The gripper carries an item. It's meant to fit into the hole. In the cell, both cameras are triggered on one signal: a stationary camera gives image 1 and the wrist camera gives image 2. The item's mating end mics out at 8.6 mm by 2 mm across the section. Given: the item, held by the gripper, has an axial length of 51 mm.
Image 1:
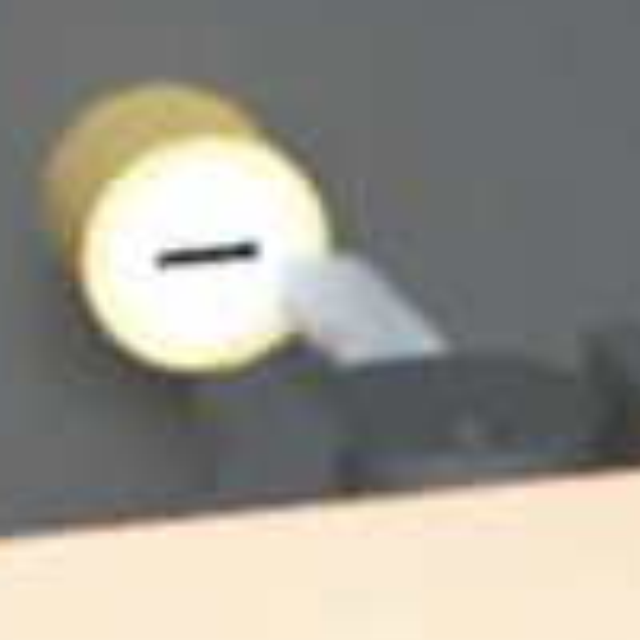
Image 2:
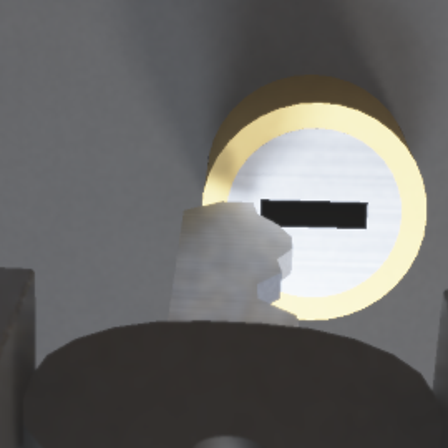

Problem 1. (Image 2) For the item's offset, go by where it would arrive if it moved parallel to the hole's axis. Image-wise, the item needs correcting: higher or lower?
Lower

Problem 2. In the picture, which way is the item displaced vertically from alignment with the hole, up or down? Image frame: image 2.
Up

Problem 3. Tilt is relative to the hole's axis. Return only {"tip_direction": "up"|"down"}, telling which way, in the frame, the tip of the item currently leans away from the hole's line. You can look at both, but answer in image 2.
{"tip_direction": "up"}

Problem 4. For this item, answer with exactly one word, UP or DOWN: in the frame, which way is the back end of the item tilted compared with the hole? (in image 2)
DOWN

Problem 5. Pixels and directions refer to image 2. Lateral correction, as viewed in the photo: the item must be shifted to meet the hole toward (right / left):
Right

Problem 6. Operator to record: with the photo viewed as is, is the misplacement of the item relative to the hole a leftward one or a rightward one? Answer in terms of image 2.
Leftward

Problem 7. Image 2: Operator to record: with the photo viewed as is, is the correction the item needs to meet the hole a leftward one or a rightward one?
Rightward
